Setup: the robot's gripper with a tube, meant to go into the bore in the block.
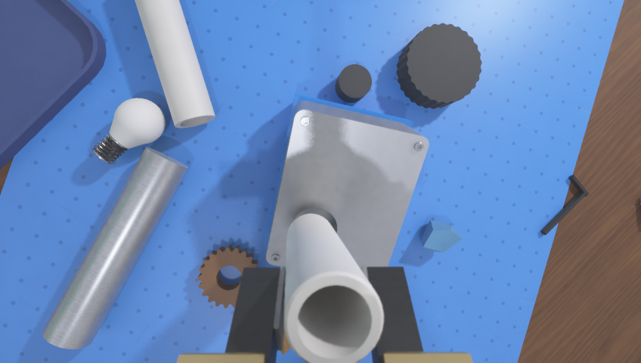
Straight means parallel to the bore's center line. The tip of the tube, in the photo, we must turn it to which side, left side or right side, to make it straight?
right
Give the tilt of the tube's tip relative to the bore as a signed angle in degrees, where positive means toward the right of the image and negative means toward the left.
-3°
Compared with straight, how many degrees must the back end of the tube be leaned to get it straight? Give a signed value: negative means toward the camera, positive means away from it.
+17°
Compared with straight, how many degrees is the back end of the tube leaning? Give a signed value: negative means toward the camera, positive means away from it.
-17°
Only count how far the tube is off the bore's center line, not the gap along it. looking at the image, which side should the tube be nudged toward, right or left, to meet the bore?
right
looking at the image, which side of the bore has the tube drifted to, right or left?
left
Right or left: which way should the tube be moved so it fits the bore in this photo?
right
